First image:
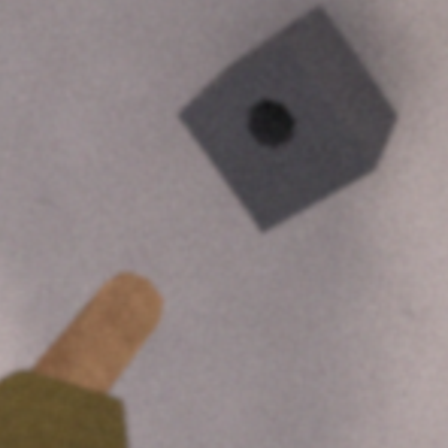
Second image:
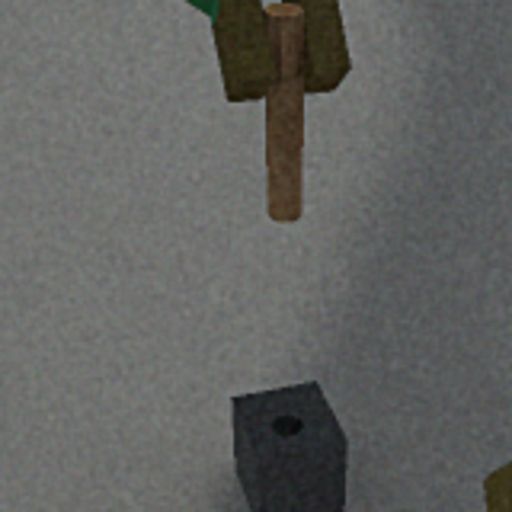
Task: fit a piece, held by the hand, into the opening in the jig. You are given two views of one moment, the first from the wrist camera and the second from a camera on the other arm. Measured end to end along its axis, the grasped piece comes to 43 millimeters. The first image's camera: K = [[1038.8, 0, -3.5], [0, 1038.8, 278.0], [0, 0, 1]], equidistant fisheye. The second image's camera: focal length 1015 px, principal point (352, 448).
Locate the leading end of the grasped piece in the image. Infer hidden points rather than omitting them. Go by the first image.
(133, 300)

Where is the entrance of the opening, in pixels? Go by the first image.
(270, 123)

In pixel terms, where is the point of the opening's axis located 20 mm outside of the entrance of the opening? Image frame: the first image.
(235, 169)

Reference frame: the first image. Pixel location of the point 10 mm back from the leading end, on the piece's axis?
(97, 345)

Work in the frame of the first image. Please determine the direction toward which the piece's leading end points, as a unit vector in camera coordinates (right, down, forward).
[0.48, -0.46, 0.75]

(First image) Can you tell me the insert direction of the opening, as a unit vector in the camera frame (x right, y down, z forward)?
[0.48, -0.46, 0.75]

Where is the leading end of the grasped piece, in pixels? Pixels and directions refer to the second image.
(285, 214)

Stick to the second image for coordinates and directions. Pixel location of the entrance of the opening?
(286, 425)

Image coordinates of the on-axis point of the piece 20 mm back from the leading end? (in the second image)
(284, 125)

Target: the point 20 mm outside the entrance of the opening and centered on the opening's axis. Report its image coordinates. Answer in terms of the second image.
(286, 362)

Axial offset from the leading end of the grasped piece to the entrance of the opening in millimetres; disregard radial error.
60 mm

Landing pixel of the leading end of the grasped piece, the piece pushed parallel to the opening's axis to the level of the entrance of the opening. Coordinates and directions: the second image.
(286, 425)

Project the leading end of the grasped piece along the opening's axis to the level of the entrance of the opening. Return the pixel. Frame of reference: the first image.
(270, 123)
